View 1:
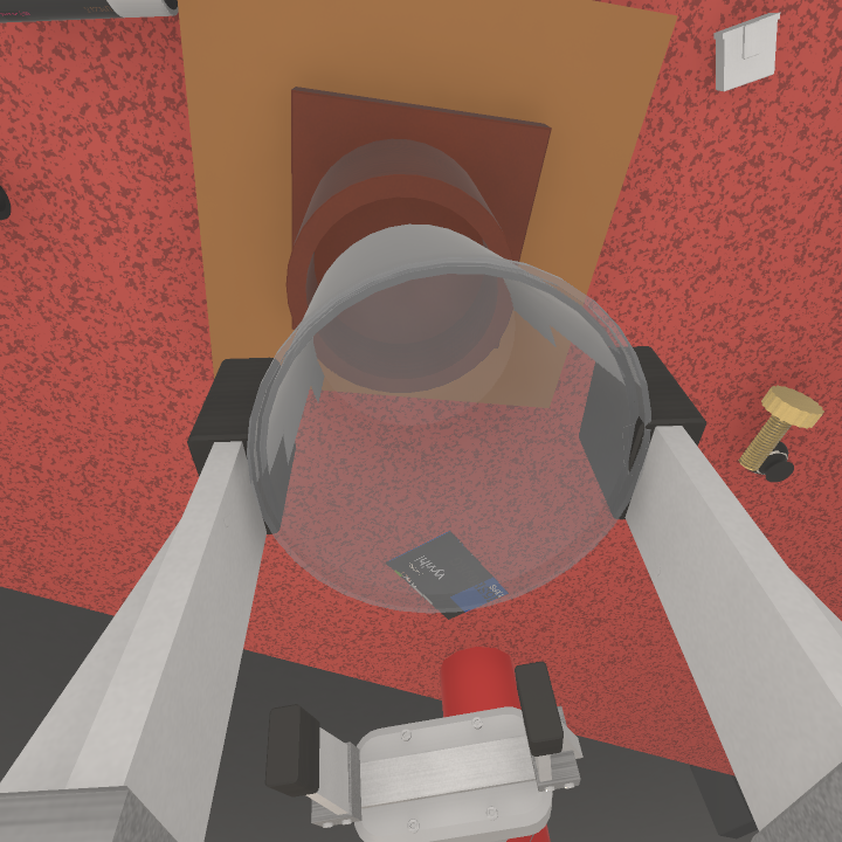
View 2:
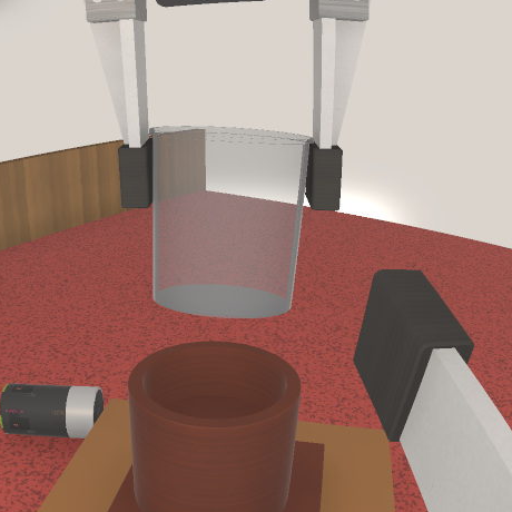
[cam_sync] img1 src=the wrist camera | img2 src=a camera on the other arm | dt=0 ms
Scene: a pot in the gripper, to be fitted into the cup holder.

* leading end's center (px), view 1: (415, 334)
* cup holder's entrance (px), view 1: (402, 297)
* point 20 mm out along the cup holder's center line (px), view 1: (405, 325)
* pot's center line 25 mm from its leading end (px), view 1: (426, 369)
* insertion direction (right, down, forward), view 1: [-0.06, -0.59, 0.81]
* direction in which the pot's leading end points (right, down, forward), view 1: [-0.10, -0.45, 0.89]
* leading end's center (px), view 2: (222, 300)
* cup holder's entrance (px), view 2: (214, 378)
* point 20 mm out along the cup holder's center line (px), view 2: (215, 335)
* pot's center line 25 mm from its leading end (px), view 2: (226, 237)
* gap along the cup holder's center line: 33.4 mm
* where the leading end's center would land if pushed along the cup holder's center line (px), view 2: (220, 374)
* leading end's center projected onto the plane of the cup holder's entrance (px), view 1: (409, 285)
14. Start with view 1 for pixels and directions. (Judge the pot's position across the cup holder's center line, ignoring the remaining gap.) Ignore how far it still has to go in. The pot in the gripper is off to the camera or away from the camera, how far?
To the camera, 3.9 mm.
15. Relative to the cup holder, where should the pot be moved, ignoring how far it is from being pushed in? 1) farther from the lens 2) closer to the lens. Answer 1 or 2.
1
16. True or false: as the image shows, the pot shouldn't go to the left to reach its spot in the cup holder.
False
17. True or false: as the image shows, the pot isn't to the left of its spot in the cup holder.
True
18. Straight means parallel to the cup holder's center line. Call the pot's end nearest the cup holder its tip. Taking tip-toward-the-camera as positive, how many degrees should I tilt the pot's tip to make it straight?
9 degrees
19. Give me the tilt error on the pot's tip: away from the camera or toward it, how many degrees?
Away from the camera, 9°
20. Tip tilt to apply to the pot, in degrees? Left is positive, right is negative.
-3°
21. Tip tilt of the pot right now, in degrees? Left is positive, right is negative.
+3°
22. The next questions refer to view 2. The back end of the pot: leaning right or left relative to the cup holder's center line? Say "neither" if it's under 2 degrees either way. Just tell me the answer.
right
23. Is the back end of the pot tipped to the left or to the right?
right
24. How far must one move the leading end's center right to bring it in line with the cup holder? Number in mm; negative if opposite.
-2.3
